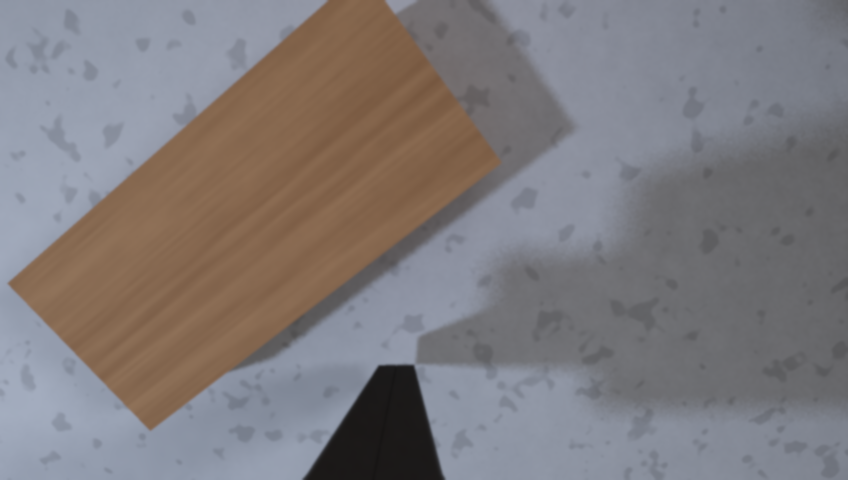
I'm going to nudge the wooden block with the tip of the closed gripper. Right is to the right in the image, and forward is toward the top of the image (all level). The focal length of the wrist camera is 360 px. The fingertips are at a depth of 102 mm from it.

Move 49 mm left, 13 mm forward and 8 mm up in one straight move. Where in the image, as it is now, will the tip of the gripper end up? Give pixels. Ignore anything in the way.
(206, 345)

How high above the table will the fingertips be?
18 mm

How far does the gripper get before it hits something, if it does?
About 31 mm

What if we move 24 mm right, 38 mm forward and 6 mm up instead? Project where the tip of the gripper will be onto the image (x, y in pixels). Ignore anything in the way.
(487, 248)
